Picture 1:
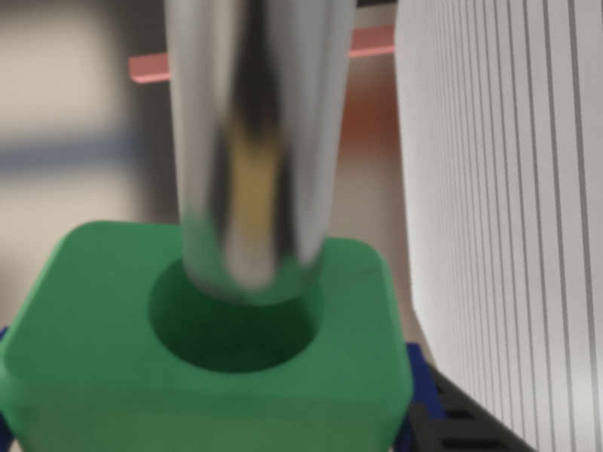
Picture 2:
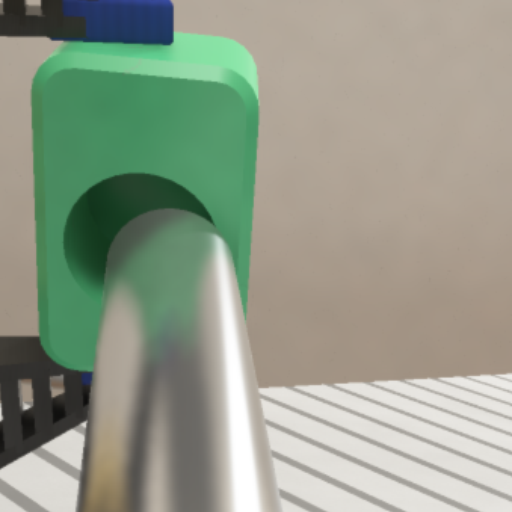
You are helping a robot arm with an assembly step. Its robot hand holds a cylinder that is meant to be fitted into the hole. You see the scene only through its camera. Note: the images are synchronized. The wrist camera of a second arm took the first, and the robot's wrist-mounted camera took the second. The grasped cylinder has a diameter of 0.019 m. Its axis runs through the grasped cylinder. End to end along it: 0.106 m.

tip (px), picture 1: [254, 268]
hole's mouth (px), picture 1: [238, 299]
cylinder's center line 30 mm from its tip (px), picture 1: [259, 51]
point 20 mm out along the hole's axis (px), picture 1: [242, 176]
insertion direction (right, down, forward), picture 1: [-0.10, 0.77, 0.62]
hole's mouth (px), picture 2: [142, 248]
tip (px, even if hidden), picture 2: [170, 264]
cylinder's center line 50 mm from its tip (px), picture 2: [176, 413]
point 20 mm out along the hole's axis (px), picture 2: [129, 297]
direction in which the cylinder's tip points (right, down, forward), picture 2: [-0.19, -0.44, 0.88]
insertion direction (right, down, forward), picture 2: [-0.11, -0.46, 0.88]
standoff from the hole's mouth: 1.8 mm
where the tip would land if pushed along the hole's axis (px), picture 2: [171, 260]
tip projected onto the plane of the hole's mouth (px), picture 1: [253, 277]
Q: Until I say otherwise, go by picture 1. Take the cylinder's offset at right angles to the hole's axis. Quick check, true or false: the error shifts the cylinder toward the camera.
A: False
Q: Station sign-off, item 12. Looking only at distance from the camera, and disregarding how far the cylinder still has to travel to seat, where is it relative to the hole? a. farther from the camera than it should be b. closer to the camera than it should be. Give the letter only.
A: a
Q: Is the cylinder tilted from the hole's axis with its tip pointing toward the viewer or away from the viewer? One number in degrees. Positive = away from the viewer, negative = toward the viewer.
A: -4
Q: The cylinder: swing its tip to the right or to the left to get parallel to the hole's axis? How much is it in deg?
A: left, 1°
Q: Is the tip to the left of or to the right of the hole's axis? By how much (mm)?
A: right, 2.0 mm
